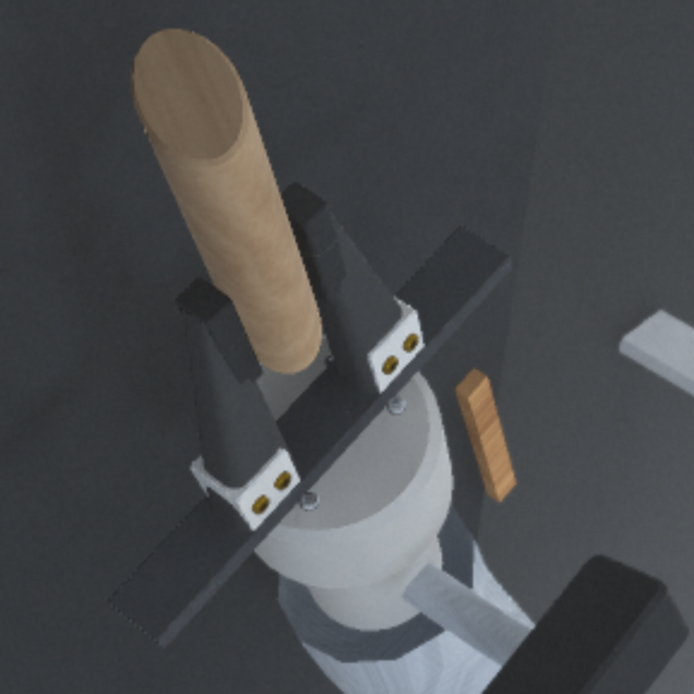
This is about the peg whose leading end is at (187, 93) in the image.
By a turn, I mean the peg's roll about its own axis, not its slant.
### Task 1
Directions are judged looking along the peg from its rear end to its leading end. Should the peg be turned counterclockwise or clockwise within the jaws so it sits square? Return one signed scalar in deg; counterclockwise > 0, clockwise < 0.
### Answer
-27
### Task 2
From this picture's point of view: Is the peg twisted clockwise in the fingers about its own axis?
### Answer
yes
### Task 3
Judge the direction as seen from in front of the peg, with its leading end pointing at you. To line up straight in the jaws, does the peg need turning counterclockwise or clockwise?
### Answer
counterclockwise
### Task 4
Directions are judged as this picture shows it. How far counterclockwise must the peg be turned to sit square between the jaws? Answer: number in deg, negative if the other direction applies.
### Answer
27
